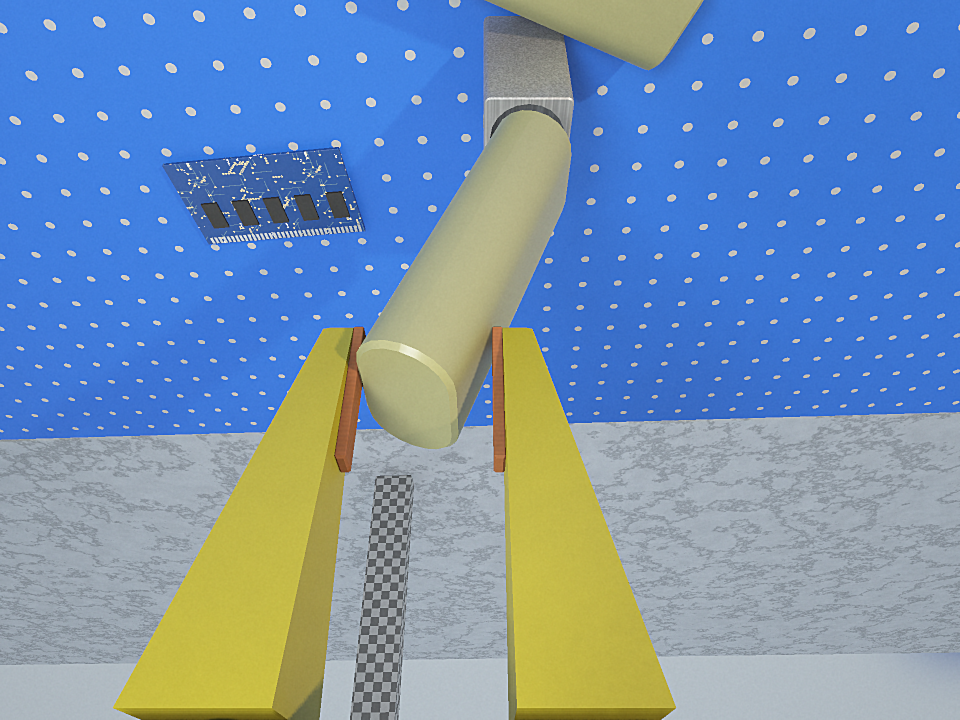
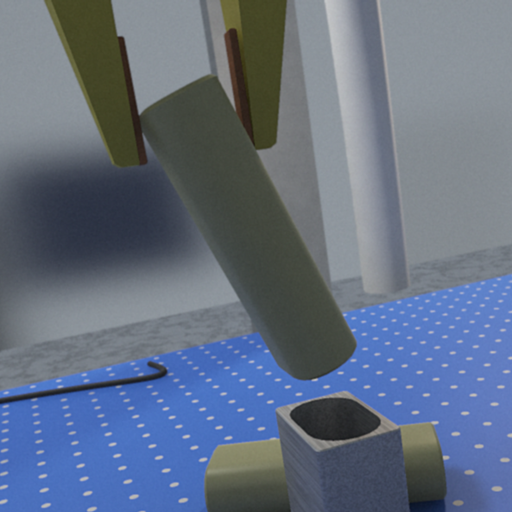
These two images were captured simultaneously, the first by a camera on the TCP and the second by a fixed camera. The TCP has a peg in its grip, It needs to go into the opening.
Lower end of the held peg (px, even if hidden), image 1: (531, 168)
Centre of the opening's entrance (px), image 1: (525, 159)
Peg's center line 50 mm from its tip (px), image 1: (470, 282)
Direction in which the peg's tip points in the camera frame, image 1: [0.35, -0.74, 0.57]
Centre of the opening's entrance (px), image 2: (333, 417)
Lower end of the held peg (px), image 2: (317, 355)
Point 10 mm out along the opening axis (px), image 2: (329, 387)
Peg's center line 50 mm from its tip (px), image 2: (240, 218)
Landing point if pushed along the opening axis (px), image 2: (324, 408)
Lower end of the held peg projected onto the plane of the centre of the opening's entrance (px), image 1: (529, 132)
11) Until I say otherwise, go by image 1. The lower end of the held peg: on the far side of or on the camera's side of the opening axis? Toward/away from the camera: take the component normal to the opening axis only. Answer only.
Camera's side
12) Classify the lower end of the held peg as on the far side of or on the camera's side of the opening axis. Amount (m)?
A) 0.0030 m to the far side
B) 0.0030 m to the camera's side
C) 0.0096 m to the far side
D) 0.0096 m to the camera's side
D
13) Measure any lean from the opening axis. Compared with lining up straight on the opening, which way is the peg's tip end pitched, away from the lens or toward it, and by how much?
Away from the lens, 3°
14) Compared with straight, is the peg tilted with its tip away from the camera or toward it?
It's tilted with its tip away from the camera.
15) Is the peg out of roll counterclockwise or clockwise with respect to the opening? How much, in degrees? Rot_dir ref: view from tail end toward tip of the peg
0°
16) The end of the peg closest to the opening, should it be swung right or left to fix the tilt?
It should be swung left.
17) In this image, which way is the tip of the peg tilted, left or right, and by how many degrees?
Right, 20 degrees
